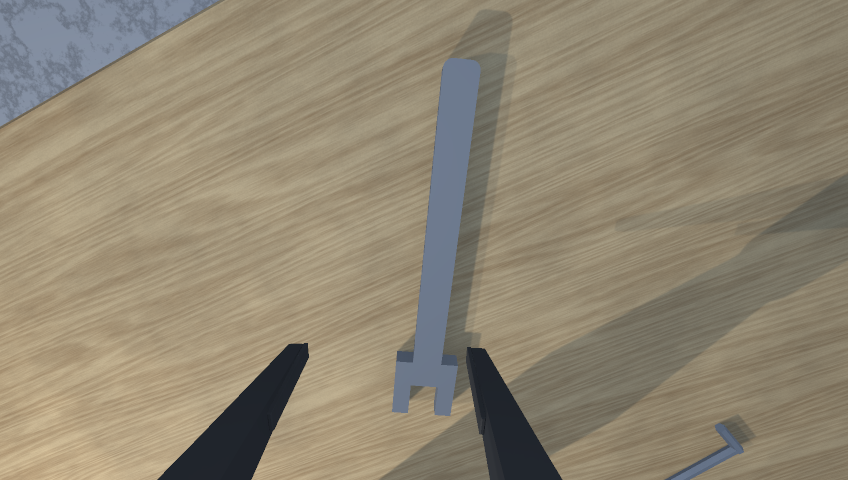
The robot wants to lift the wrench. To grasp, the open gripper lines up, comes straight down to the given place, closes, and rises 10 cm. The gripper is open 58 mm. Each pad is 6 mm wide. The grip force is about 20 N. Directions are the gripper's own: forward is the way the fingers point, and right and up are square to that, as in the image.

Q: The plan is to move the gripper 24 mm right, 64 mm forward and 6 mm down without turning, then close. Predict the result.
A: The fingers miss it, and close on air.
